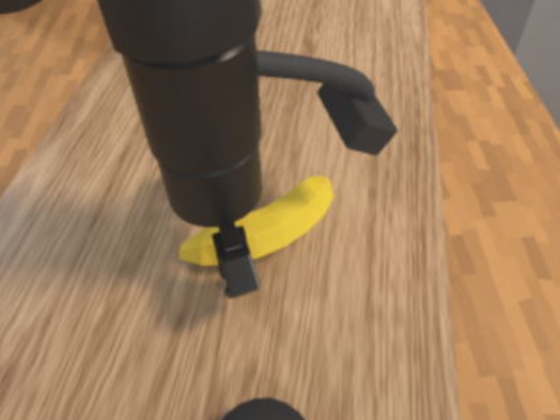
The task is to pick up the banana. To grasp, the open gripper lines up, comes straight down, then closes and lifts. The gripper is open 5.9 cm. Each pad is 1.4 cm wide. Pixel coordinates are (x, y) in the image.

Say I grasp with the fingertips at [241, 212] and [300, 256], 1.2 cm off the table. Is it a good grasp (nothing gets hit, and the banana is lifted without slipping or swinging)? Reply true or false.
true
